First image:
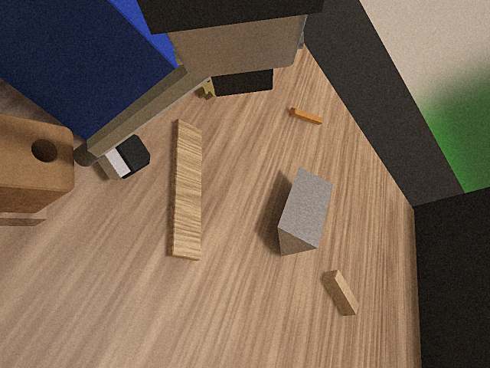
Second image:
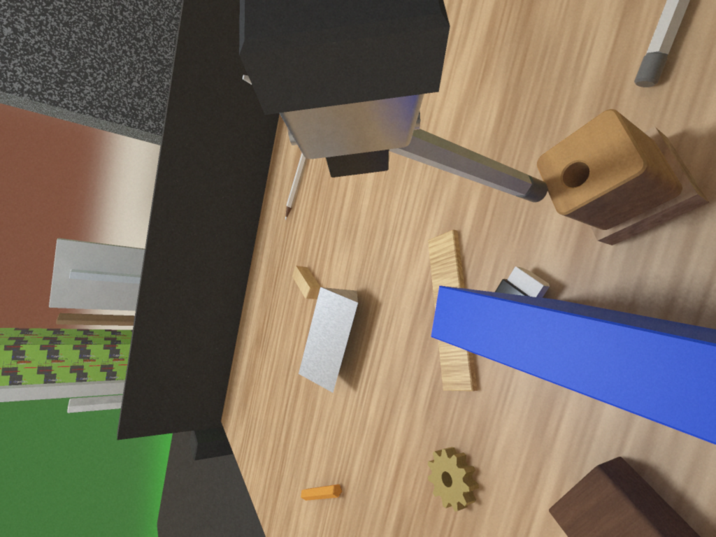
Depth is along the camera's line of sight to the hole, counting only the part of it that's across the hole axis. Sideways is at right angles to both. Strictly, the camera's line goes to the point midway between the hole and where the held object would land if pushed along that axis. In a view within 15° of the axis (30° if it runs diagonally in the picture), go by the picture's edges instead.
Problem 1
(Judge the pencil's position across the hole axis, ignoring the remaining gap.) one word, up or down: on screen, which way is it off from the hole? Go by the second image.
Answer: down
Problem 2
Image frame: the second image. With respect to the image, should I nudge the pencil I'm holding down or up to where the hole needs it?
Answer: up
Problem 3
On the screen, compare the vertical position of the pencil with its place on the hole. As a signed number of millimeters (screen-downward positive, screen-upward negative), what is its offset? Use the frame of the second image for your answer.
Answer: +11.3 mm
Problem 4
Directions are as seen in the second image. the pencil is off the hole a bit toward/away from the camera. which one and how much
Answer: away, 8.9 mm
